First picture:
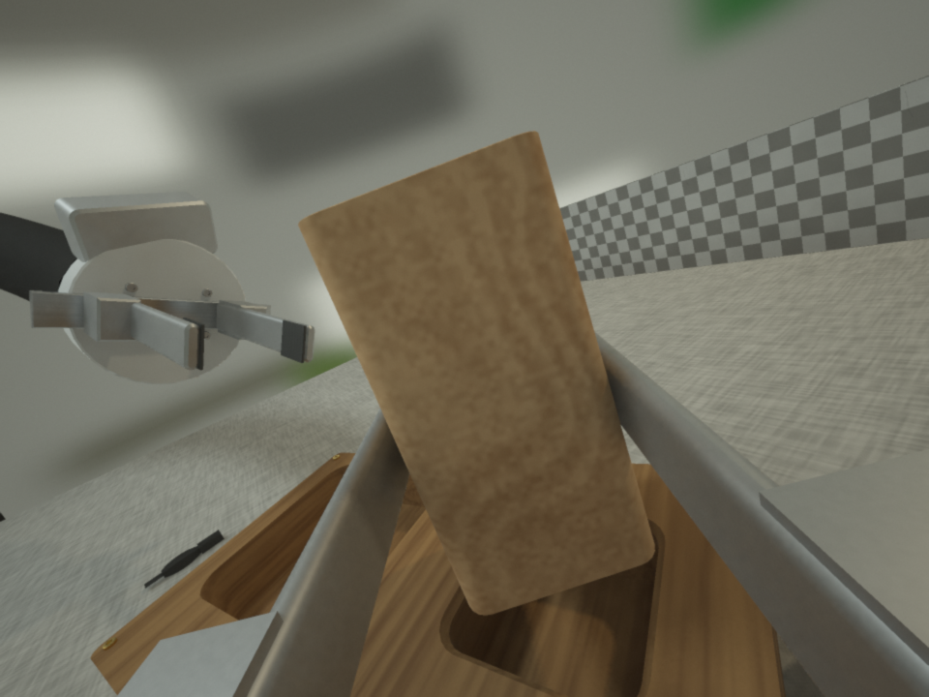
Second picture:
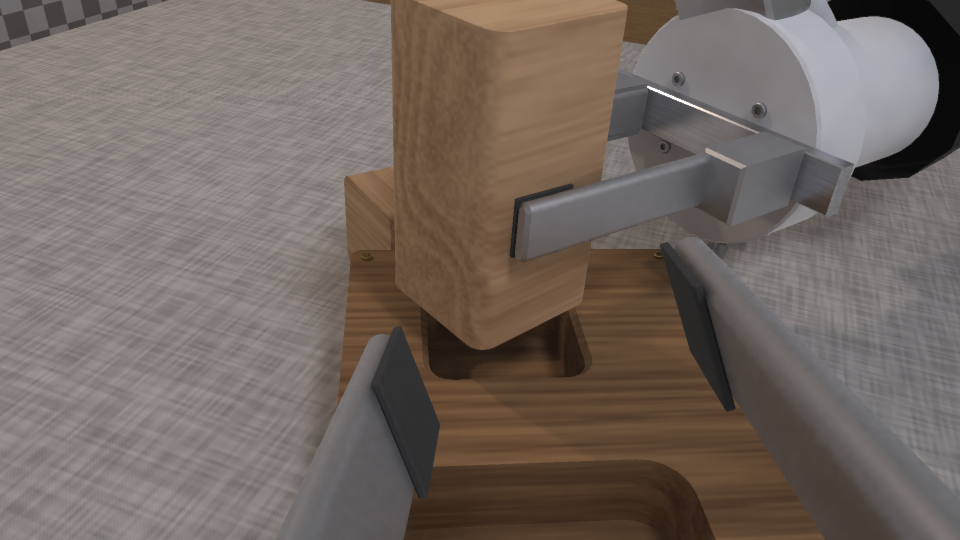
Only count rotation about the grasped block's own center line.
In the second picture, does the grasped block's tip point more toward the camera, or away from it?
Away

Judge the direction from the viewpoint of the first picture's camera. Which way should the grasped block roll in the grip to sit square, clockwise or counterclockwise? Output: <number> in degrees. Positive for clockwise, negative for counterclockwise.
+5

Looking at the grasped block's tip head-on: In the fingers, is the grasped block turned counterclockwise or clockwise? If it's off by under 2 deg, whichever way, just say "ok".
Clockwise

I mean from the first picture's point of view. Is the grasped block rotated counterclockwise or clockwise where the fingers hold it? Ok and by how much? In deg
5 deg counterclockwise
